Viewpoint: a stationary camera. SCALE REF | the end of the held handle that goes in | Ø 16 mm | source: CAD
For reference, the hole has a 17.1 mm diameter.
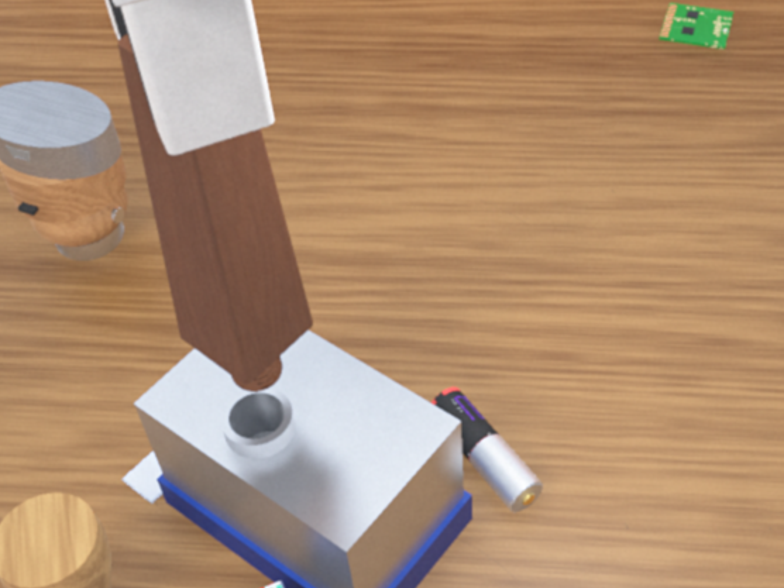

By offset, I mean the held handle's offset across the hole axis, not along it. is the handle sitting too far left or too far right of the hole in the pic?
too far right
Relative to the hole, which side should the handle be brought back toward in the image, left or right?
Left
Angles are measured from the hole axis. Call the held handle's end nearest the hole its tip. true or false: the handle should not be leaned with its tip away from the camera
true
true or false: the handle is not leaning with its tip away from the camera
false
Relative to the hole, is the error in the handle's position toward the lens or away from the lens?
Away from the lens
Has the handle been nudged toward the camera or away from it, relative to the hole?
Away from it
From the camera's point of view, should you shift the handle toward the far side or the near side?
The near side
